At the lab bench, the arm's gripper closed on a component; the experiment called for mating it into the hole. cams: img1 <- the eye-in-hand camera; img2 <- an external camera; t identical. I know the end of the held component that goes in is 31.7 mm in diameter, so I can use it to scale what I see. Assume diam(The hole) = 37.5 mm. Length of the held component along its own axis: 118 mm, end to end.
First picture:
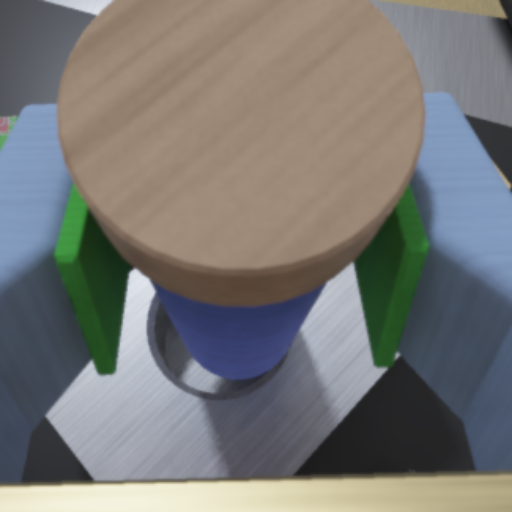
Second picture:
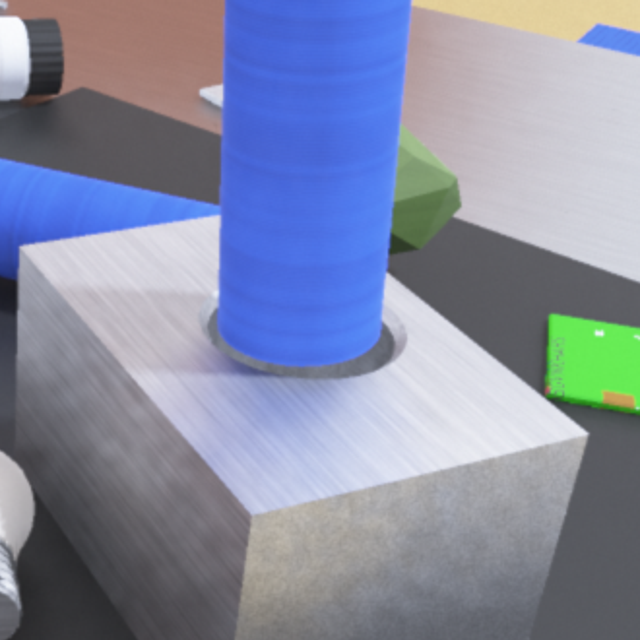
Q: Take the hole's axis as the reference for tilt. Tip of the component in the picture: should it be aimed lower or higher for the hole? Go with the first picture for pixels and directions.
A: lower
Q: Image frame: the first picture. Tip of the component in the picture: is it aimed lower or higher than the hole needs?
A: higher
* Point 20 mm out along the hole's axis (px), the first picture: [216, 302]
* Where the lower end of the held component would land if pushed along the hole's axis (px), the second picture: [296, 336]
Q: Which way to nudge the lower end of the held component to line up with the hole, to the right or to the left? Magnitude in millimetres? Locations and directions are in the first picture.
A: 5.0 mm left
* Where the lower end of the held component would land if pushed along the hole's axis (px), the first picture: [237, 321]
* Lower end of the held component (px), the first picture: [237, 319]
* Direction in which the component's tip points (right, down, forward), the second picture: [0.03, 0.82, 0.57]
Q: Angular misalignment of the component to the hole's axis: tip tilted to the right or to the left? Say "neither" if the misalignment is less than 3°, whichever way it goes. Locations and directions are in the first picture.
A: neither
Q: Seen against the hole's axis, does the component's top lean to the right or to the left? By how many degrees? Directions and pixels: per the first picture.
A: 1° right
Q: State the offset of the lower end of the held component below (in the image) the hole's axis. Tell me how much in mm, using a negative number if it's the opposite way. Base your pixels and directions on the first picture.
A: -0.1
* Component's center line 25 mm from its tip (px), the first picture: [237, 300]
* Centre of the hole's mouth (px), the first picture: [220, 322]
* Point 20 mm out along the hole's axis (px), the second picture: [316, 233]
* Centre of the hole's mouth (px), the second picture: [302, 324]
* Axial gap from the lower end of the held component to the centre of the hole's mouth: 2.6 mm
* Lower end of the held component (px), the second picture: [298, 324]
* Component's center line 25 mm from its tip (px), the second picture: [305, 206]
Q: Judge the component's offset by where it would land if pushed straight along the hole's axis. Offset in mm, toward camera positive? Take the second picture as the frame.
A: 4.9 mm
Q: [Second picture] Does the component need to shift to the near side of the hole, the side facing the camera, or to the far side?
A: far
